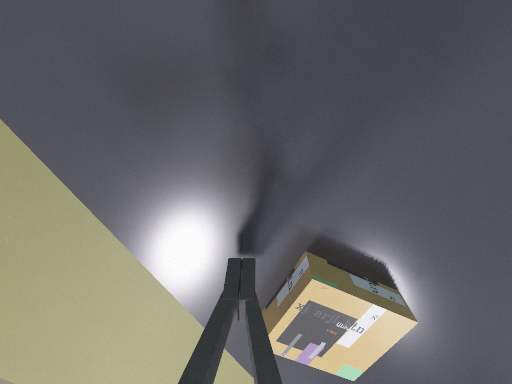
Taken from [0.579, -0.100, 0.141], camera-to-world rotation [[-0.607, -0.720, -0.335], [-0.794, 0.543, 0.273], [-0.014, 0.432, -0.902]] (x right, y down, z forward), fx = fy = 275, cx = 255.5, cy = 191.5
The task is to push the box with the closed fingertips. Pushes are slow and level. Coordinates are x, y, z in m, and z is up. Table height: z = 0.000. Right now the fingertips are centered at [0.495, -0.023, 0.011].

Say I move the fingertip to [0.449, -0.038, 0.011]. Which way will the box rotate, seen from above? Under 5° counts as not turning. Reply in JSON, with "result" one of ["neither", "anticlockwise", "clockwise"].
{"result": "neither"}
